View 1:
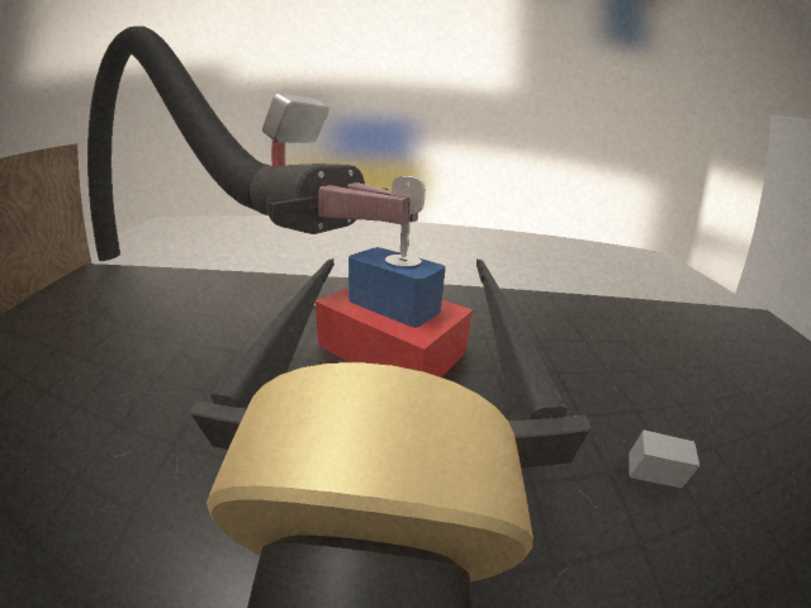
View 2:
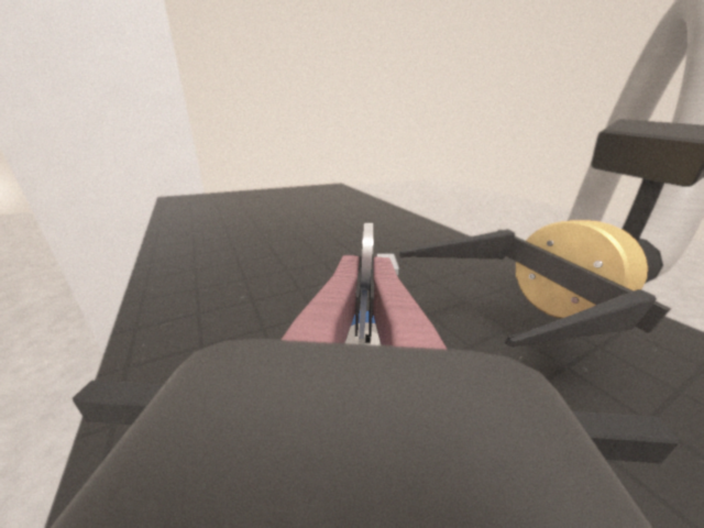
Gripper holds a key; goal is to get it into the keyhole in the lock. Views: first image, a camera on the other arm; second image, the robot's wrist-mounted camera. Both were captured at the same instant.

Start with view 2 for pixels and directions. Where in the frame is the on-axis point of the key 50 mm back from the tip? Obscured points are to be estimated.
[367, 246]

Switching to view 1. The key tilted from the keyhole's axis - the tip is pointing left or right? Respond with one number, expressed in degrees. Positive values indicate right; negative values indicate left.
0

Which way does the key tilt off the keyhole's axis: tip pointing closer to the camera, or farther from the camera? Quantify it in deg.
Farther, 1 degree

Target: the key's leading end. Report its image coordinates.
[404, 257]

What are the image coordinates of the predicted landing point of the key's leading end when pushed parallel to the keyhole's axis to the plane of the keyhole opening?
[404, 258]

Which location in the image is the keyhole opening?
[403, 259]

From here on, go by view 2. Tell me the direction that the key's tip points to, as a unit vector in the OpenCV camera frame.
[-0.04, 0.89, 0.45]

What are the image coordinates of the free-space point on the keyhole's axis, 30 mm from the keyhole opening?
[371, 288]

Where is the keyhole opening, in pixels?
[367, 338]

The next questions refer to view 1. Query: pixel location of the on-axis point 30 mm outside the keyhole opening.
[405, 219]

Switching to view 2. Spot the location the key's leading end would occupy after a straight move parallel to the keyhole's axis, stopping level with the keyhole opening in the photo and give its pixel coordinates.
[361, 340]

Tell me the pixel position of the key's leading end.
[361, 338]

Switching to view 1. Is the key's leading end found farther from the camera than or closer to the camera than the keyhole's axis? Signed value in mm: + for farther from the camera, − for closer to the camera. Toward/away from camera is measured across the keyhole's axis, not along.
3.6

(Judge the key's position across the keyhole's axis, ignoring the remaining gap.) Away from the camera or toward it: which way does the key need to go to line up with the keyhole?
toward
